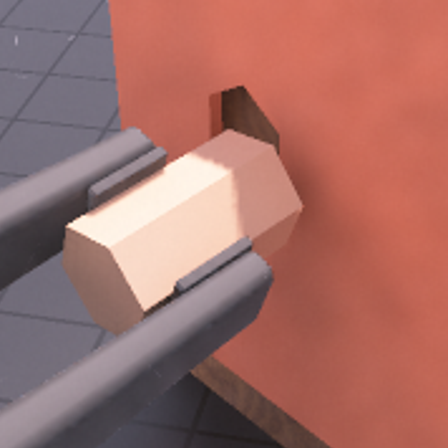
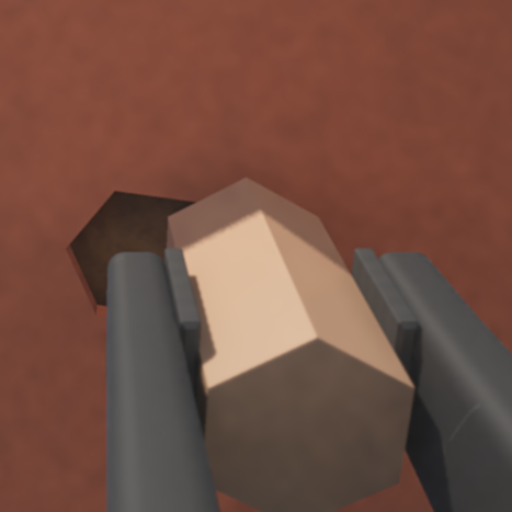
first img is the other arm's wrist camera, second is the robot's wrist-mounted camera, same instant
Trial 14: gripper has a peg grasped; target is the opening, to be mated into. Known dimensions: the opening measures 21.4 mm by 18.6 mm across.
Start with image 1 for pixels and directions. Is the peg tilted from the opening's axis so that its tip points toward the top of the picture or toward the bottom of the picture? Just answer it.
up
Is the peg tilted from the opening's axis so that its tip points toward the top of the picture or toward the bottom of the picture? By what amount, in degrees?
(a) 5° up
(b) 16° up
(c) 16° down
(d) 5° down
a
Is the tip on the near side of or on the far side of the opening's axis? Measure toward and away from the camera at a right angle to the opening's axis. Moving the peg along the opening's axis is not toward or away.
near side
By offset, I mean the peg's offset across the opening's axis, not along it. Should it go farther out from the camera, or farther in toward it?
Farther out from the camera, 10 mm.
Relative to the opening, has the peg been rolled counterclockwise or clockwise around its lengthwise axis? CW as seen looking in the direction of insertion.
clockwise
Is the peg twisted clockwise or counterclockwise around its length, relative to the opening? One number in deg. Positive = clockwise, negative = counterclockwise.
23
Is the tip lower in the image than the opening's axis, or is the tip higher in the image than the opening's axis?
lower
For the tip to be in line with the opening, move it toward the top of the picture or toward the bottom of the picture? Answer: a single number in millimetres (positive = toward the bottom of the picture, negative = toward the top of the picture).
-8
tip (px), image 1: (258,187)
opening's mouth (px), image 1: (243,142)
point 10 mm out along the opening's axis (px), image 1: (199,162)
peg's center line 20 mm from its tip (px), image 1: (169,244)
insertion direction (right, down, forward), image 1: [0.77, -0.48, 0.43]
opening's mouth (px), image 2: (145,260)
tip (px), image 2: (240,255)
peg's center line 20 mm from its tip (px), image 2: (273,347)
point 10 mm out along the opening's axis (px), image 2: (145,296)
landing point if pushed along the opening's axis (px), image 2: (234,229)
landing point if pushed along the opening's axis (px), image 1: (291,171)
